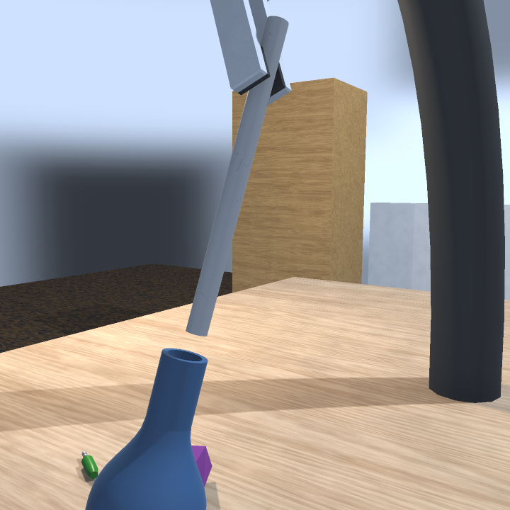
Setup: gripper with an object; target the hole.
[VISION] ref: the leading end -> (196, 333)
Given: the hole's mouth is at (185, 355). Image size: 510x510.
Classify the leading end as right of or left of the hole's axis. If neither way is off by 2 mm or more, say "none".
Right

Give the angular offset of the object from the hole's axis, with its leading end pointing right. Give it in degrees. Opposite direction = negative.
-1

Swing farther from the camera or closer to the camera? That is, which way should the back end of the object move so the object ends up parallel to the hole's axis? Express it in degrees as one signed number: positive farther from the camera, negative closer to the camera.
0

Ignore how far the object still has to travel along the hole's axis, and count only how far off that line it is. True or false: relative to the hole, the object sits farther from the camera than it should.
False

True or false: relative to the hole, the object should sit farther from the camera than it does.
True
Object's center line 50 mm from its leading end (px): (224, 224)
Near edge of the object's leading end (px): (195, 335)
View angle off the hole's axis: 77 deg
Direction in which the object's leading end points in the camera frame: [-0.25, 0.97, 0.02]
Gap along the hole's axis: 12 mm
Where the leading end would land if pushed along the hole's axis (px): (190, 358)
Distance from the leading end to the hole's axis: 4 mm
